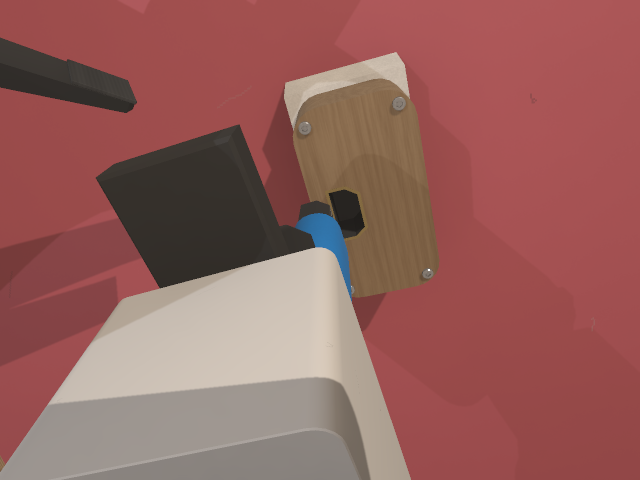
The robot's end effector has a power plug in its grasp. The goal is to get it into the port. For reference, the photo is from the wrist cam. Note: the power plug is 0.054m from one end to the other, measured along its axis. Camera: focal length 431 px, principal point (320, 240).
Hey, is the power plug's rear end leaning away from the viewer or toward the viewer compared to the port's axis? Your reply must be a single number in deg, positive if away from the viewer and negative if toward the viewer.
-3

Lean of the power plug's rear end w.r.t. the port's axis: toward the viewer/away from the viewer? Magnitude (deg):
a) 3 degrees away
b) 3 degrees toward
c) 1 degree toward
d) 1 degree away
b
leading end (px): (322, 225)

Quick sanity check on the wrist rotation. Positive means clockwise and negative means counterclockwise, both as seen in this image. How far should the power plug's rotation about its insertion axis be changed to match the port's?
2°

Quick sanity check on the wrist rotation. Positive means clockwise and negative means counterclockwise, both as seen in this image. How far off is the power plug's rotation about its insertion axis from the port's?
-2°
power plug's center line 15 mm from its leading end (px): (321, 243)
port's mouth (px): (347, 213)

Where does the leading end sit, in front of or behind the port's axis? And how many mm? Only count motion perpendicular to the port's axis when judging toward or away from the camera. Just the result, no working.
behind, 0.4 mm

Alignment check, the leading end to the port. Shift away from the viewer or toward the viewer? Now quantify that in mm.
toward, 0.4 mm
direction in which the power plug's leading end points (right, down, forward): [0.02, -0.43, 0.90]
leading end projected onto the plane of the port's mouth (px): (322, 216)
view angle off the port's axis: 25 degrees

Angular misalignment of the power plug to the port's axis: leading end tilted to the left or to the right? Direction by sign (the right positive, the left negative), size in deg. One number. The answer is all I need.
1
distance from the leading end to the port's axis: 9.9 mm
